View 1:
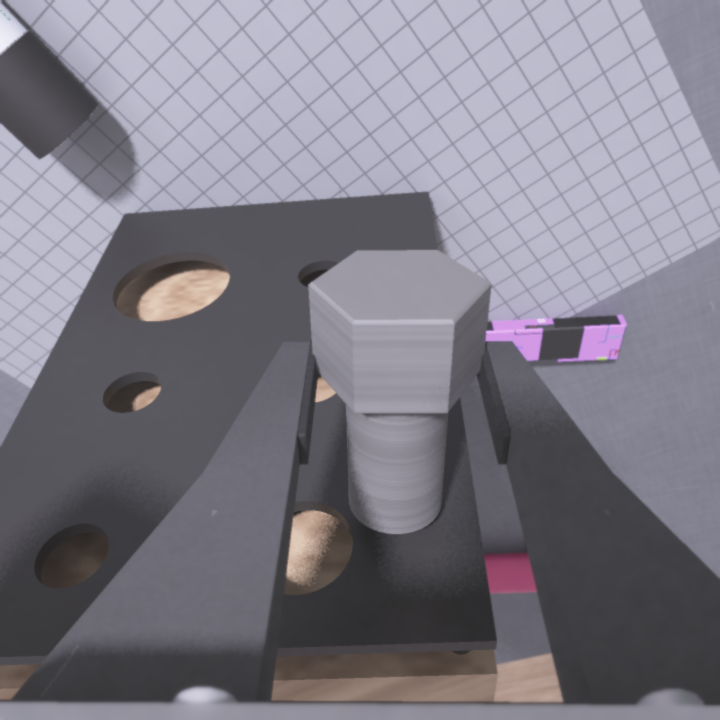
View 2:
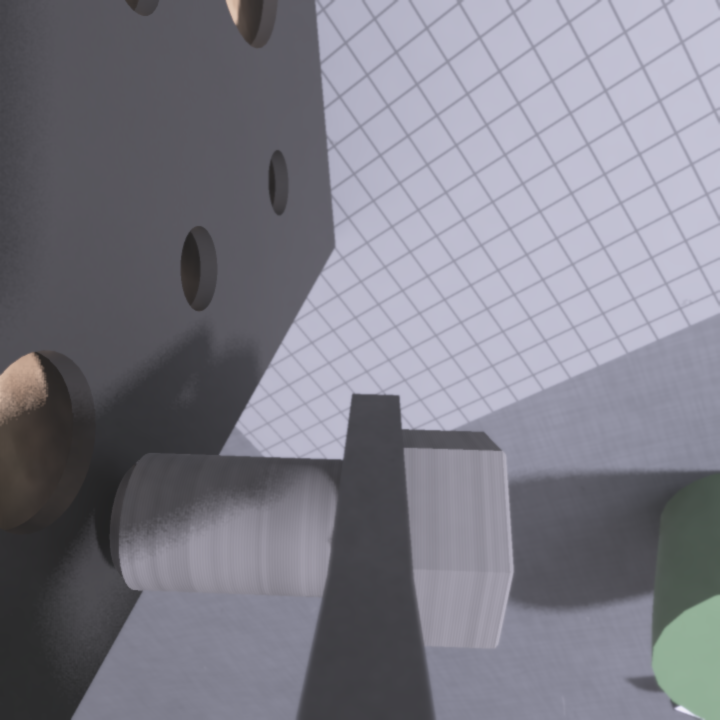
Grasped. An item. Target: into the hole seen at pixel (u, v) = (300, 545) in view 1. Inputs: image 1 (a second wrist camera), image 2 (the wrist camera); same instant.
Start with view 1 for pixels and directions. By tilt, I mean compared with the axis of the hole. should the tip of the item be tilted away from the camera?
yes

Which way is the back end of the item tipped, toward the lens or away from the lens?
Away from the lens

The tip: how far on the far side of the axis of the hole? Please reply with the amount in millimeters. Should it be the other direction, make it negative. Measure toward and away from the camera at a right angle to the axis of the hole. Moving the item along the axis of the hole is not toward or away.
3.3

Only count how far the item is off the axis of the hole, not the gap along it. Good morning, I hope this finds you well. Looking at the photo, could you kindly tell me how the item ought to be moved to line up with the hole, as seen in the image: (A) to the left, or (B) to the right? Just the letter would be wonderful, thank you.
A

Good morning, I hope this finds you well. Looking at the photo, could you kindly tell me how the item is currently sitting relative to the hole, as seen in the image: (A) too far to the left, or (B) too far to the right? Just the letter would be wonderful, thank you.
B
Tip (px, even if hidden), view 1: [394, 505]
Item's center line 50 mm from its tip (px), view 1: [399, 282]
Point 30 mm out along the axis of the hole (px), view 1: [274, 447]
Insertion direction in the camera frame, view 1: [0.08, 0.74, 0.67]
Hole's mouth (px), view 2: [42, 441]
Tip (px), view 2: [130, 519]
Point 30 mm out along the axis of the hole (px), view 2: [289, 463]
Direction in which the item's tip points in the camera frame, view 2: [-1.00, -0.03, 0.03]
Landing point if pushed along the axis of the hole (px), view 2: [113, 517]
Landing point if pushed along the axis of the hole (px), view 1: [395, 513]

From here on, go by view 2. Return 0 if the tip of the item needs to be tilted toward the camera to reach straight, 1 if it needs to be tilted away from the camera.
1

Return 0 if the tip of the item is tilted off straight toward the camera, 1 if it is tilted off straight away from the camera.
0
